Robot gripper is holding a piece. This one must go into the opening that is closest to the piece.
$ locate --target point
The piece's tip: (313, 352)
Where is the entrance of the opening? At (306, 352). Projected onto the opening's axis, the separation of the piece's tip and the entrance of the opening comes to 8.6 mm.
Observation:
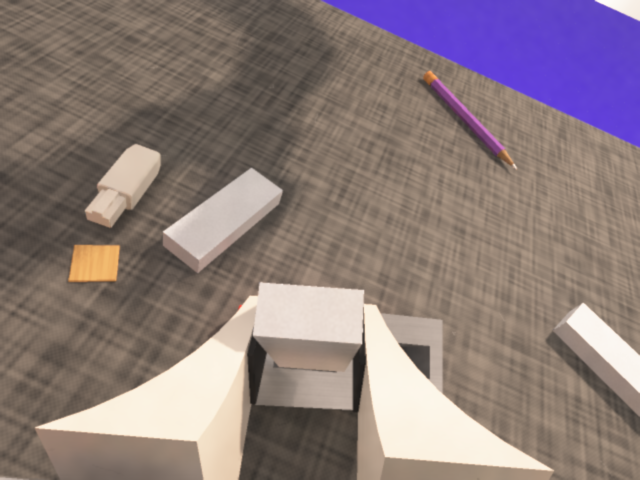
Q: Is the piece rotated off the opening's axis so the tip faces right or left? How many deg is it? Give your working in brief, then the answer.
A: Tip at (313, 352)
50 mm back along its center line: (310, 325)
If it were straight, that would be at (364, 351)
The difference has a component of 51.3 px left
At about 4.02 px/mm, that's 51.3 / 4.02 = 12.8 mm
Its rear end leans asin(12.8 / 50) = 15° that way, so its tip points right
Final answer: right, 15 degrees

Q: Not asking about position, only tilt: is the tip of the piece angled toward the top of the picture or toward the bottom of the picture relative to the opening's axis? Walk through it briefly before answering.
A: Tip at (313, 352)
50 mm back along its center line: (310, 325)
If it were straight, that would be at (364, 351)
The difference has a component of 26.3 px toward the top of the picture
At about 4.31 px/mm, that's 26.3 / 4.31 = 6.1 mm
Its rear end leans asin(6.1 / 50) = 7° that way, so its tip points toward the bottom of the picture
Final answer: down

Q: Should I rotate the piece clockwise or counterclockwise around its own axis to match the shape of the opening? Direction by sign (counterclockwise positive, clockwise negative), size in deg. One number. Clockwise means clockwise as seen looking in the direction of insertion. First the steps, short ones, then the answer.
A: Across its tip, its midline runs from (280, 349) to (345, 354)
Matched to the opening, that would run from (280, 350) to (345, 354)
So it's rolled about 1° clockwise
Final answer: 1
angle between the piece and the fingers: 54 degrees
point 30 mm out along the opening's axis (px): (330, 351)
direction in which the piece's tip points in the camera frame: [0.00, 0.37, 0.93]
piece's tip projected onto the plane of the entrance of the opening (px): (307, 352)
